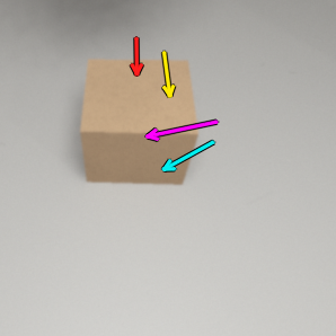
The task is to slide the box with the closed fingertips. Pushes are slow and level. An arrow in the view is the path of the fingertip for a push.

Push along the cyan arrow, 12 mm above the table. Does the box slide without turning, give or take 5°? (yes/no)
no
